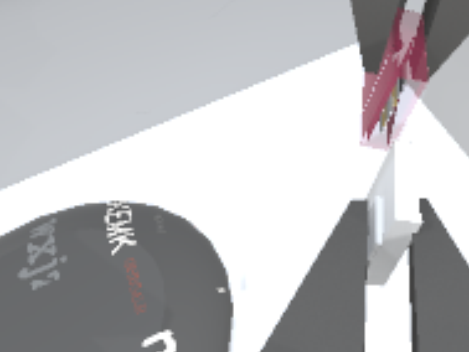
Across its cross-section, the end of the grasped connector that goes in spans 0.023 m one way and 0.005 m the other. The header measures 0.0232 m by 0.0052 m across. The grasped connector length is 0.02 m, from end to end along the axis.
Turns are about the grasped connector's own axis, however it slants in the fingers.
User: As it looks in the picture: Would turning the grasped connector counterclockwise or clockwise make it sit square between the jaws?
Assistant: Counterclockwise
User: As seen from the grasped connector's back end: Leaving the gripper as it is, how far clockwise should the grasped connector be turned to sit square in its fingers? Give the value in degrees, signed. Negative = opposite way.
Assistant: -16
